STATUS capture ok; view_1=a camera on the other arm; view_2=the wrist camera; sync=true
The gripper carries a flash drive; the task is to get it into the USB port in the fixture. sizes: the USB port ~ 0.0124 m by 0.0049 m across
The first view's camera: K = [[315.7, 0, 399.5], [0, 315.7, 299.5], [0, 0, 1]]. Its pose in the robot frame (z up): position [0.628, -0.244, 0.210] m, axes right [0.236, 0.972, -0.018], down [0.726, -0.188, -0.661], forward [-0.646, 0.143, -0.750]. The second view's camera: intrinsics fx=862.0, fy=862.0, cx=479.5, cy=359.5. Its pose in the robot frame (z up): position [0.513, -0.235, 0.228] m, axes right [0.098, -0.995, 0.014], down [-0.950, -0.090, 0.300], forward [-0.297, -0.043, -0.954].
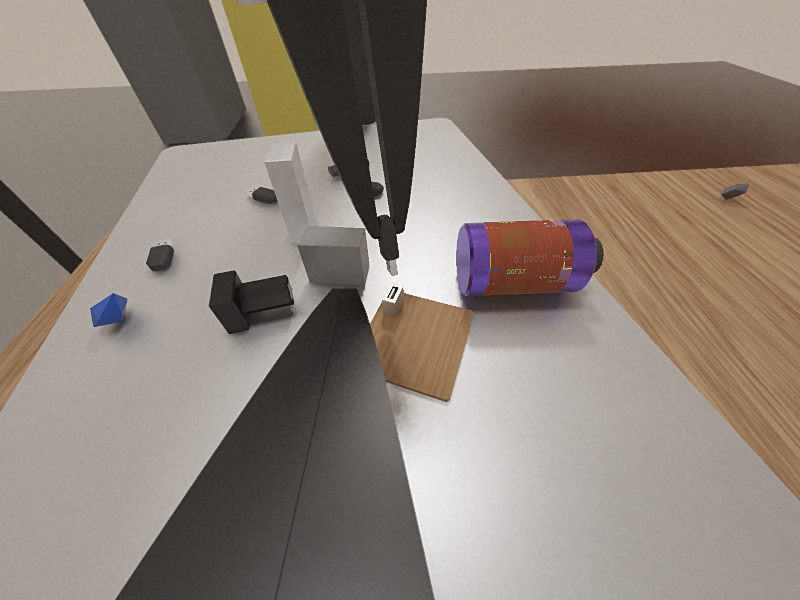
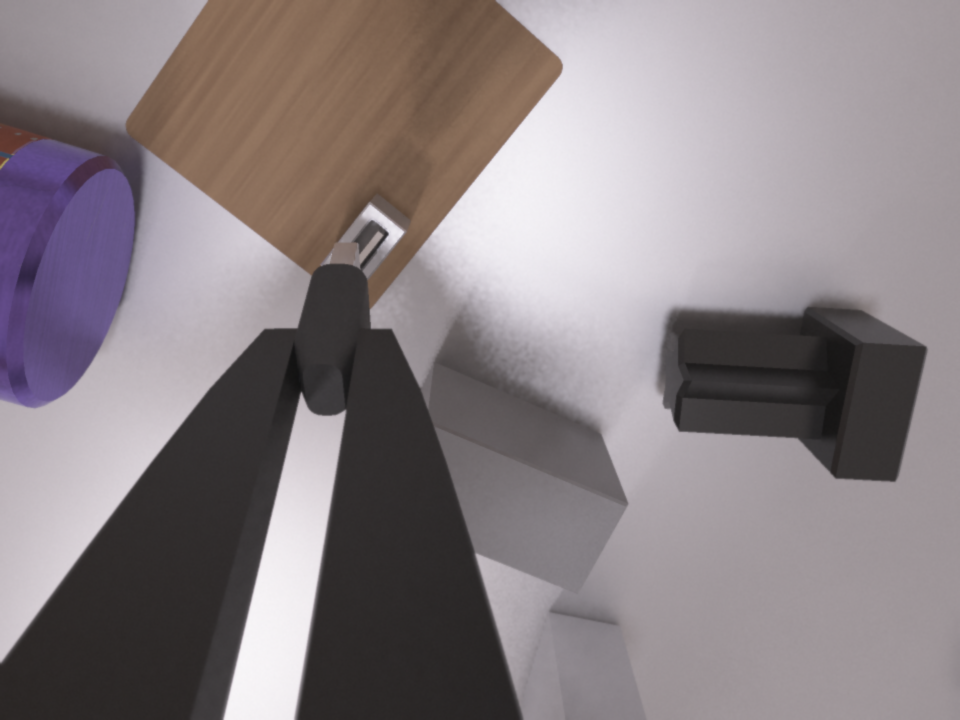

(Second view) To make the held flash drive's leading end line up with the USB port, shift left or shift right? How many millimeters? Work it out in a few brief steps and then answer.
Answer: Tip at (348, 269), USB port at (363, 248)
Gap along the axis ≈ 19.0 mm
Pushed straight in, it lands at (360, 251)
Its miss has a component of 3.0 px left
Scale that way ≈ 4.7 px/mm
Offset = 3.0 / 4.7 = 0.6 mm
Answer: Right, 0.6 mm

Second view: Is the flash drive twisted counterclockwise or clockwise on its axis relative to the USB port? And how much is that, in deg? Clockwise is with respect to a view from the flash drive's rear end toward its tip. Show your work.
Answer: Across its tip, its midline runs from (337, 269) to (360, 269)
Matched to the USB port, that would run from (339, 263) to (358, 276)
So it's rolled about 39° counterclockwise
Answer: Counterclockwise, 39°

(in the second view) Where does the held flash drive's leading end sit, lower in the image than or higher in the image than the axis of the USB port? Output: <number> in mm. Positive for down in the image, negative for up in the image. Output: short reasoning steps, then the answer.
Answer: Tip at (348, 269), USB port at (363, 248)
Gap along the axis ≈ 19.0 mm
Pushed straight in, it lands at (360, 251)
Its miss has a component of 3.4 px down in the image
Scale that way ≈ 4.66 px/mm
Offset = 3.4 / 4.66 = 0.7 mm
Answer: 0.7

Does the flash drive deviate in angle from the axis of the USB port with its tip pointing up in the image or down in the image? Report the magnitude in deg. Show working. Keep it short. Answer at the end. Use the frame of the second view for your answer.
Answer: Tip at (348, 269)
30 mm back along its center line: (329, 362)
If it were straight, that would be at (324, 307)
The difference has a component of 57.8 px down in the image
At about 5.96 px/mm, that's 57.8 / 5.96 = 9.7 mm
Its rear end leans asin(9.7 / 30) = 19° that way, so its tip points up in the image
Answer: Up, 19°
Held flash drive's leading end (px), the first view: (392, 272)
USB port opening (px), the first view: (392, 292)
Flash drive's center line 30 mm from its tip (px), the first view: (385, 228)
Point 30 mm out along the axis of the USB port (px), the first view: (391, 260)
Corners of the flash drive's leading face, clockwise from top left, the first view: (386, 269), (393, 268), (398, 275), (391, 276)
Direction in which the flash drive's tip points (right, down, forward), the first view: [0.13, 0.85, 0.51]
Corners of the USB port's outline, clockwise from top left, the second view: (371, 218), (390, 233), (354, 277), (336, 263)
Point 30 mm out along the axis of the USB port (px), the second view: (344, 277)
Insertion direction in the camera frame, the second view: [-0.01, -0.30, 0.95]
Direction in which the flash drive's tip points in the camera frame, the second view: [-0.02, -0.59, 0.81]
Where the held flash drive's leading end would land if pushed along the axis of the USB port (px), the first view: (393, 291)
